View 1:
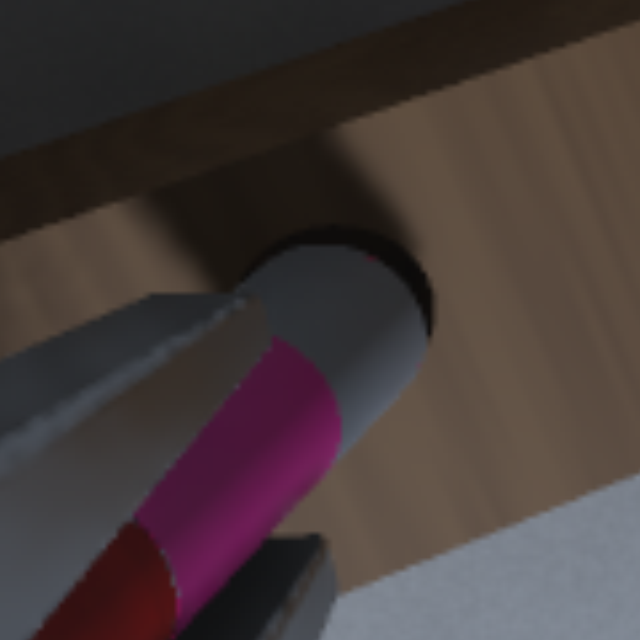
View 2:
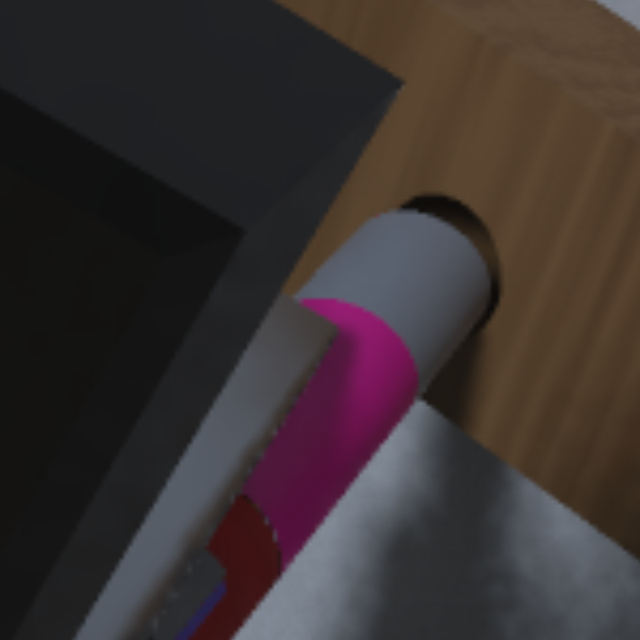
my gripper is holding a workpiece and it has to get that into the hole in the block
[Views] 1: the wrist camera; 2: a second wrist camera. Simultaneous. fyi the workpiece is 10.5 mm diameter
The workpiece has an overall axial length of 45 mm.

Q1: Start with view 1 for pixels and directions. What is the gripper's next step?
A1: Tilt the workpiece's tail end 24.1 degrees to the right, pivoting on its leading end. Then push it straight in.
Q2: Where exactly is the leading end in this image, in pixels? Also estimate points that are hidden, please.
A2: [338, 325]
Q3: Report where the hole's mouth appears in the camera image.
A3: [336, 312]
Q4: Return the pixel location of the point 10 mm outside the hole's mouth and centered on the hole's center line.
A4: [346, 376]
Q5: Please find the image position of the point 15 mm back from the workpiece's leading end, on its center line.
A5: [226, 429]
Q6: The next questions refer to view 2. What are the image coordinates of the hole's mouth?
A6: [441, 267]
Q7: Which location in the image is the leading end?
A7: [421, 272]
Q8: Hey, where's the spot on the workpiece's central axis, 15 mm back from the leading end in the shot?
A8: [328, 380]
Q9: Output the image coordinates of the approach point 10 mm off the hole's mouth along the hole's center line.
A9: [339, 293]
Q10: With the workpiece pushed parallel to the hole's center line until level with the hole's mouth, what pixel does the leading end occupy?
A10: [441, 267]
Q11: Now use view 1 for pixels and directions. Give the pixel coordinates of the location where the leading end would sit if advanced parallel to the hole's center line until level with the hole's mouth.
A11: [336, 312]
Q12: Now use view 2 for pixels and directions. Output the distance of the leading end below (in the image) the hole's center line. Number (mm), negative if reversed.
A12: 0
